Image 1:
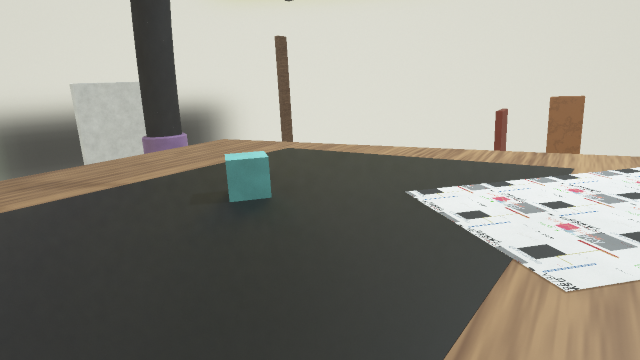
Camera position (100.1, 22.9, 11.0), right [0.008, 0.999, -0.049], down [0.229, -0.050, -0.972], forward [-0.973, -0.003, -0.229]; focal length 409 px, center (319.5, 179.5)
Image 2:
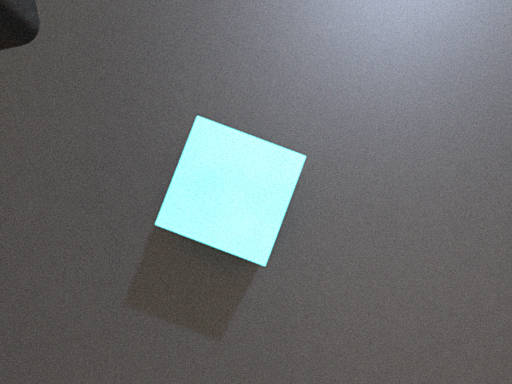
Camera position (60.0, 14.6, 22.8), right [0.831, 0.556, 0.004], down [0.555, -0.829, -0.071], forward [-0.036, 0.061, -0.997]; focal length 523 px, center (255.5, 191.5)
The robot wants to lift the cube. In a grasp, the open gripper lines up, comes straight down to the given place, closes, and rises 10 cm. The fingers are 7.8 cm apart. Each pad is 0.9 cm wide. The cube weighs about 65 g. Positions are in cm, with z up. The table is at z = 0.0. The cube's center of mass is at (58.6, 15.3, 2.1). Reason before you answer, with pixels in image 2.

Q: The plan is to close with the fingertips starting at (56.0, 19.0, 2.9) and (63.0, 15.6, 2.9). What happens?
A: Open fingertips: (229, 77) and (333, 252)
Their height above the table: 2.9 cm
Way in: clear.
The fingers overlap it by 1.3 cm from their tips.
They meet a corner or a slope.
That's too steep for friction to hold.
Answer: It slips out as the fingers close.
